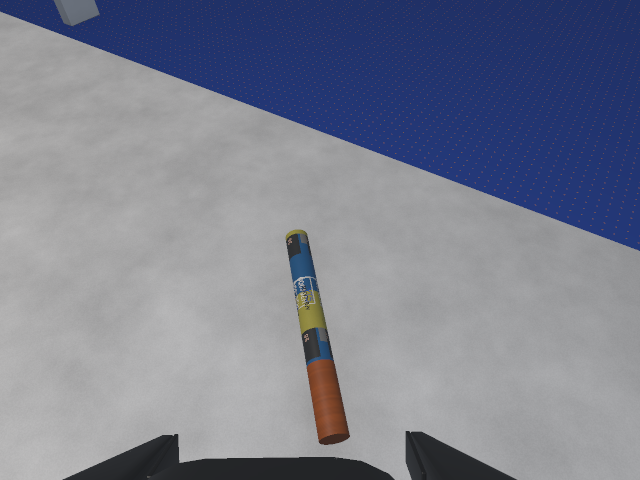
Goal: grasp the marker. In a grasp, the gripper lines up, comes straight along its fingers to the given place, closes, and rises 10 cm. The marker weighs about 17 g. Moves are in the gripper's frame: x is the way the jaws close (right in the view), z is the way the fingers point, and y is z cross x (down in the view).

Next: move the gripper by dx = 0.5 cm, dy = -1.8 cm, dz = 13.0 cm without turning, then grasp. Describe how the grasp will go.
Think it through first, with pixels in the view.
Open fingertips: (255, 303) and (371, 301)
Their height above the table: 1.7 cm
Way in: clear.
The fingers overlap it by 0.4 cm from their tips.
They meet a corner or a slope.
That's too steep for friction to hold.
Answer: It slips out of the fingers as they lift.
